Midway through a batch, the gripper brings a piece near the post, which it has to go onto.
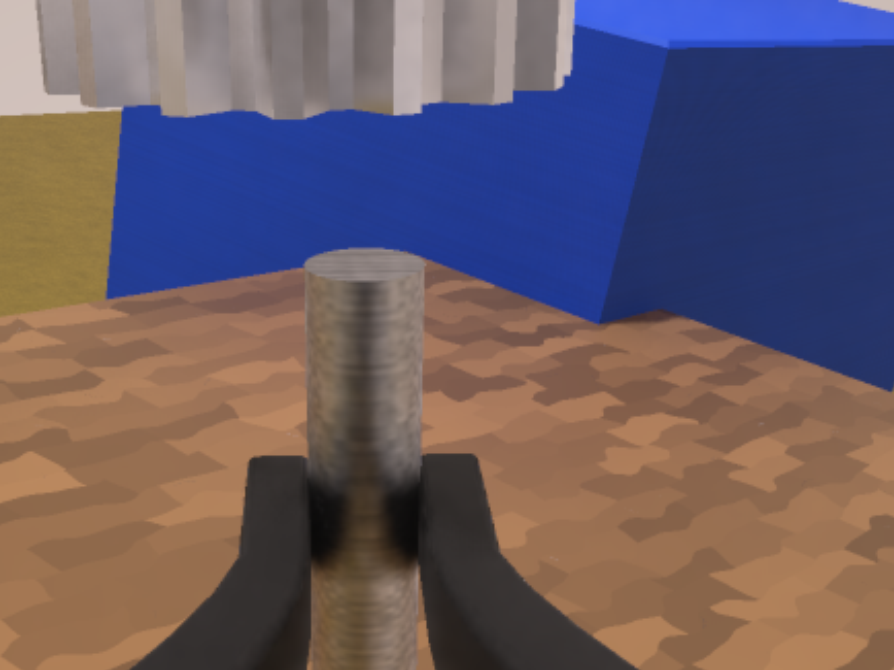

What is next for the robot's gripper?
Shift the piece 3.8 mm right. Then push it straight on.
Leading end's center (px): x=306, y=75
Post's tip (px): x=364, y=264
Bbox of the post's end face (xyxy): [304, 248, 424, 281]
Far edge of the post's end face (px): x=363, y=248
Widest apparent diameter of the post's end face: 120 px
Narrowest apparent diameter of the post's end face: 33 px
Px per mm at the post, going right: 14.6
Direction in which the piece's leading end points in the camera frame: [0.02, 0.89, 0.46]
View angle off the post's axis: 74.4 degrees
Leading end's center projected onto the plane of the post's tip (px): x=309, y=264
